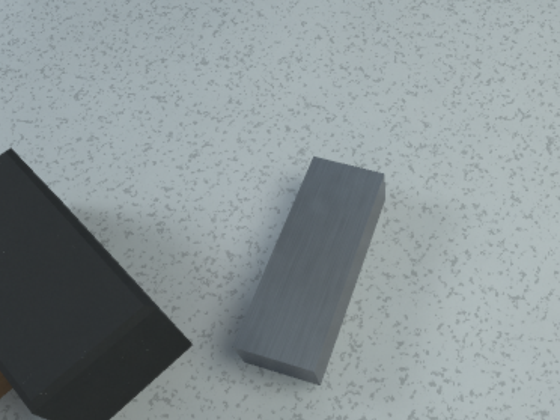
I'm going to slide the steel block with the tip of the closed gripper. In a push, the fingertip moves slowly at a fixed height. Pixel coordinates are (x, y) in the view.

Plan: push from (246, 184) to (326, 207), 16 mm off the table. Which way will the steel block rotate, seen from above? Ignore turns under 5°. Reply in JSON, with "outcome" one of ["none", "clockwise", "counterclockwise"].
{"outcome": "clockwise"}
